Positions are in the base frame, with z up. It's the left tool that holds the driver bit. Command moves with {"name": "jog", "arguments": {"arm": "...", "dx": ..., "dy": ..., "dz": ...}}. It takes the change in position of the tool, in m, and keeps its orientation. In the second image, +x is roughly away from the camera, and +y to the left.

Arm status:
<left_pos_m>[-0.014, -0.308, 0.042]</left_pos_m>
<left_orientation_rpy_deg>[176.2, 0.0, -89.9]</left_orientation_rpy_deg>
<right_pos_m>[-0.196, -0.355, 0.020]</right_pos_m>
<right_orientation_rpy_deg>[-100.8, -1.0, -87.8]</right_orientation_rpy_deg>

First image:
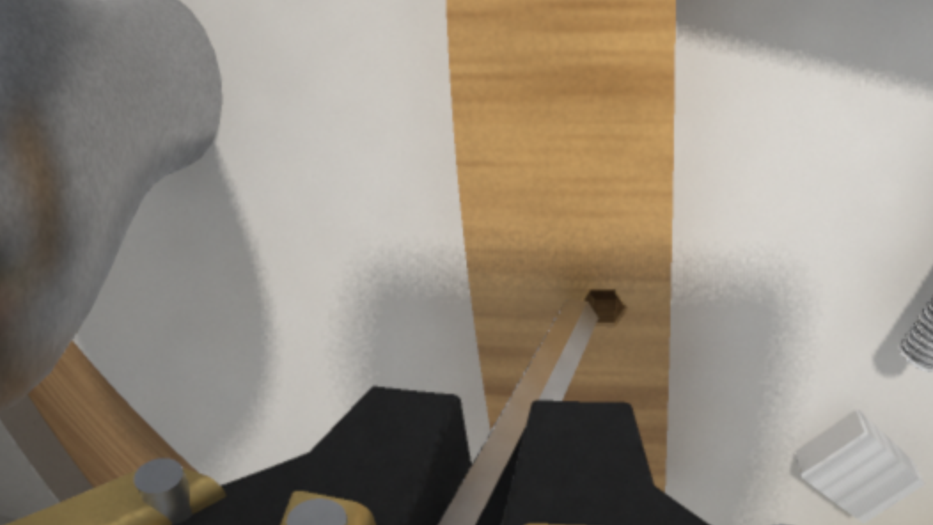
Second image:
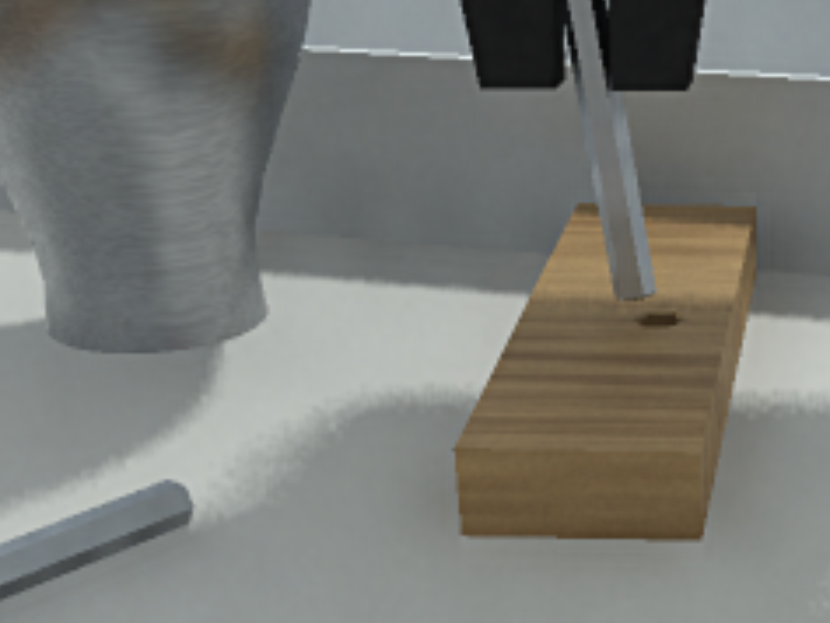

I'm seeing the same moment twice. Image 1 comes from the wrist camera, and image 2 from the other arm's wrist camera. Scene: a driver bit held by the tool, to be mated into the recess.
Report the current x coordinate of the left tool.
-0.014 m
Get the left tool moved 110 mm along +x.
{"name": "jog", "arguments": {"arm": "left", "dx": 0.110, "dy": 0.000, "dz": 0.000}}
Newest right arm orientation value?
[-100.8, -1.0, -87.8]
